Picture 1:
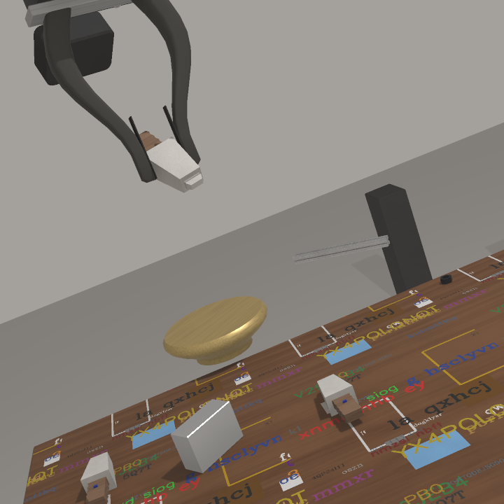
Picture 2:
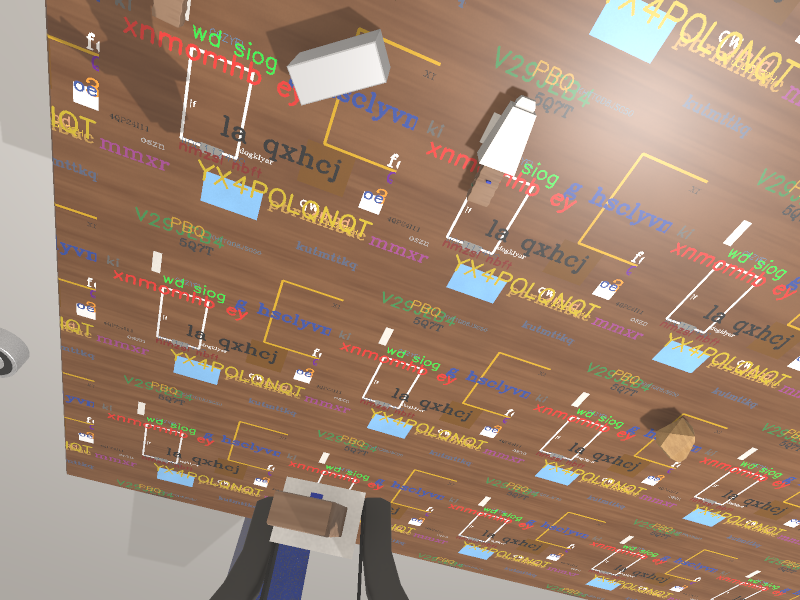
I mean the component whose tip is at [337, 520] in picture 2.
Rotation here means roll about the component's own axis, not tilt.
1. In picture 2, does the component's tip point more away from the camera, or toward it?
away
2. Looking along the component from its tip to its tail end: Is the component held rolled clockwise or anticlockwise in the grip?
anticlockwise
